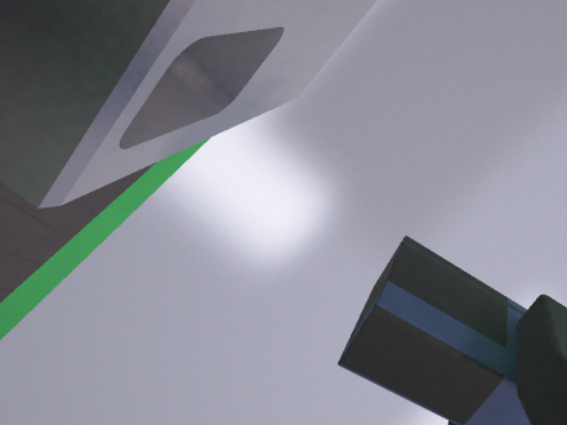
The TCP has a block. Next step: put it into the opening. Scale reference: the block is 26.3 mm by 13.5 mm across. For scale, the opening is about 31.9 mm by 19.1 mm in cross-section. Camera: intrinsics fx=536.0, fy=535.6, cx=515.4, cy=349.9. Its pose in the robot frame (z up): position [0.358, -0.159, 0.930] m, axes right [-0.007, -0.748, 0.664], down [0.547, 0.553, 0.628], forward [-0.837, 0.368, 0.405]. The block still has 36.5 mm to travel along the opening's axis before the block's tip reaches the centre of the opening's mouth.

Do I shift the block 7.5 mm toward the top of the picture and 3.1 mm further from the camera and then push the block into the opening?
No. Swing the block's back end 12.4 degrees toward the bottom of the picture and 5.2 degrees further from the camera, pivoting on its leading end. Then make that move, and guide it straight in.
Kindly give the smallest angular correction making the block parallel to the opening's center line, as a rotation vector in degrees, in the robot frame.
[-13, 1, 0]
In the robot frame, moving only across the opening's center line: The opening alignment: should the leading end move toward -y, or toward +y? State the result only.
-y
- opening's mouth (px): (211, 82)
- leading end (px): (374, 294)
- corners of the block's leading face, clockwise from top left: (407, 232), (375, 304), (334, 368), (373, 286)
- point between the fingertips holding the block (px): (515, 364)
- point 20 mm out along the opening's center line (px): (324, 187)
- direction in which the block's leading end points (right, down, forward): [-0.82, -0.47, -0.33]
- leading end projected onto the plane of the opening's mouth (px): (169, 116)
